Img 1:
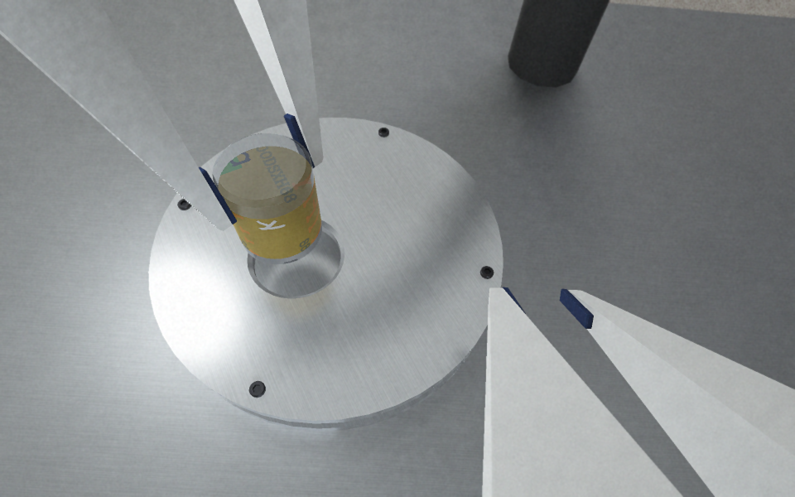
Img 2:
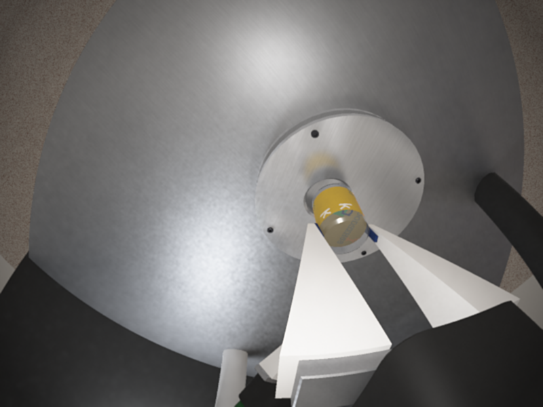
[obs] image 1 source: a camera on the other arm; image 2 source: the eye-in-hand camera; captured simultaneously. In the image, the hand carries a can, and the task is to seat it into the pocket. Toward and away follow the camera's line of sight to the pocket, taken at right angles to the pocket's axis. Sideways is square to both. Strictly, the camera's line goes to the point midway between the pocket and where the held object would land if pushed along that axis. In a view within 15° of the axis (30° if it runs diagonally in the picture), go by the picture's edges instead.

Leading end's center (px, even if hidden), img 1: (282, 231)
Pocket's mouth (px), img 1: (296, 254)
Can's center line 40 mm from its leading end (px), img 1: (265, 175)
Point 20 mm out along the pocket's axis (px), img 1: (290, 232)
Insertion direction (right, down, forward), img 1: [-0.06, 0.51, 0.86]
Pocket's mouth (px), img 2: (328, 200)
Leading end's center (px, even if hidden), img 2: (332, 200)
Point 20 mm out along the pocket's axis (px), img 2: (332, 213)
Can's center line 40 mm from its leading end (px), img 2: (343, 232)
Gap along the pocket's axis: 11.7 mm
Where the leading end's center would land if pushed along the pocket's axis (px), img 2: (330, 193)
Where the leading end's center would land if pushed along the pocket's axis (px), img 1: (286, 244)
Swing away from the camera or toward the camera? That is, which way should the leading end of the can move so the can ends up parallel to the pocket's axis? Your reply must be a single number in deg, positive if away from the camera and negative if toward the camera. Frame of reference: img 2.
0.0
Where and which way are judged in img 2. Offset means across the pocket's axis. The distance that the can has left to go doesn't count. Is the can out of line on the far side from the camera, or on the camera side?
On the camera side, 6.8 mm.
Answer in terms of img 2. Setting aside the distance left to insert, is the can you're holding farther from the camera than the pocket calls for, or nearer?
Nearer
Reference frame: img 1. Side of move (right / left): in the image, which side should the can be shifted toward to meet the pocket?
Right
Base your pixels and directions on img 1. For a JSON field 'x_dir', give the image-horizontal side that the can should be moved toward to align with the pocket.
right
